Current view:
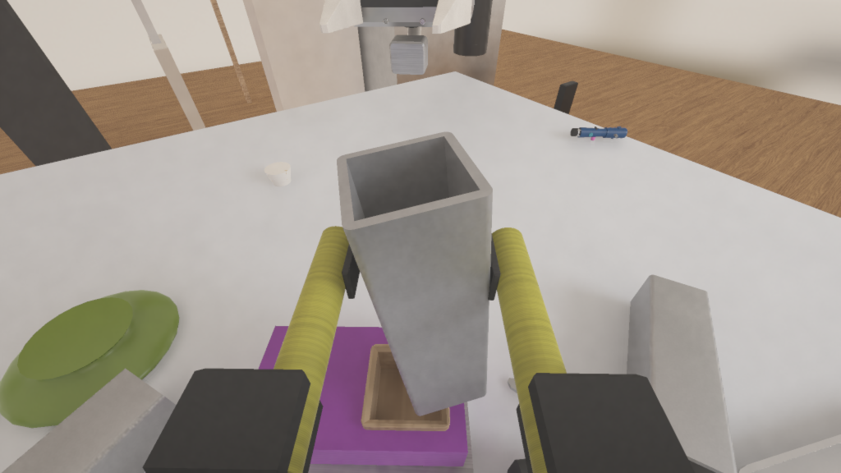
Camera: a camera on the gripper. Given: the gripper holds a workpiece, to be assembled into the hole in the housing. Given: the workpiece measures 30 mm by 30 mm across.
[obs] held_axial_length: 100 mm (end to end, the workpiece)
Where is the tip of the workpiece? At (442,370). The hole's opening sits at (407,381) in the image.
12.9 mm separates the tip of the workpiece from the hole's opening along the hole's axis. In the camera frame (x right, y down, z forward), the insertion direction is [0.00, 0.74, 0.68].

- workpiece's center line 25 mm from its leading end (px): (436,341)
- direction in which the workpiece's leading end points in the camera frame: [0.13, 0.72, 0.68]
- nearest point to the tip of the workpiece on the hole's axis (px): (406,368)
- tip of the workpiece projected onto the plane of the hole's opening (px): (440,383)

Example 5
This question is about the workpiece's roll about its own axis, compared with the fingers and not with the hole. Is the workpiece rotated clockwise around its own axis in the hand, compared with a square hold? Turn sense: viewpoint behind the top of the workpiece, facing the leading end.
no

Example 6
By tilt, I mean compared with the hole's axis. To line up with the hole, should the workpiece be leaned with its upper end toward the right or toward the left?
Its upper end should be leaned toward the right.

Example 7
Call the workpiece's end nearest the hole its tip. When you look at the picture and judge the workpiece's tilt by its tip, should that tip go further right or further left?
The tip should go further left.

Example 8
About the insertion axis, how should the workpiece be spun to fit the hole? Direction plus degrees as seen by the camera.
CW 14°

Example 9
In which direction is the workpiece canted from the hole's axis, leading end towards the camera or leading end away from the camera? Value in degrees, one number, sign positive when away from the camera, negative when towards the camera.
1

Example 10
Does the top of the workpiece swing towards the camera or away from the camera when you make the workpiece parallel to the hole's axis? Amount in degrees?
1° away
